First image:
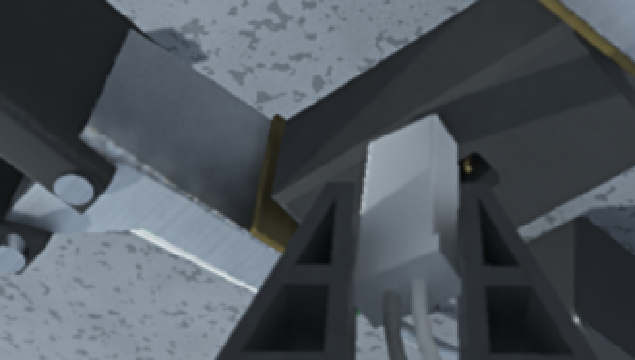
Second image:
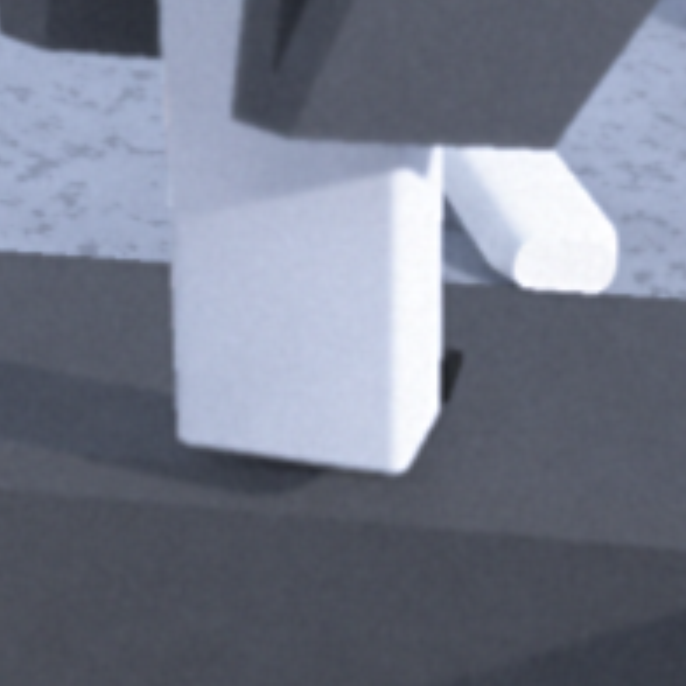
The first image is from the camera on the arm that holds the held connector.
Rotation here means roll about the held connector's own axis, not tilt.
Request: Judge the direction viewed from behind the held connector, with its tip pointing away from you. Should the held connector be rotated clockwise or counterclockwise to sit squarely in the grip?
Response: clockwise

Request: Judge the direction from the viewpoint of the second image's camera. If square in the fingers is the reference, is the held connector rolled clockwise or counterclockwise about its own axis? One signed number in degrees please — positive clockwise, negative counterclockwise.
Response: -30

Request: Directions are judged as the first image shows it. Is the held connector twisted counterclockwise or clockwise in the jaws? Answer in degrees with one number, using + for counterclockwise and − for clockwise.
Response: 30

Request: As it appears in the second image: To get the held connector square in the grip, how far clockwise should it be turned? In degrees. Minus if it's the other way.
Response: 30

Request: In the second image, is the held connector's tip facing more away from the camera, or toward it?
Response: away
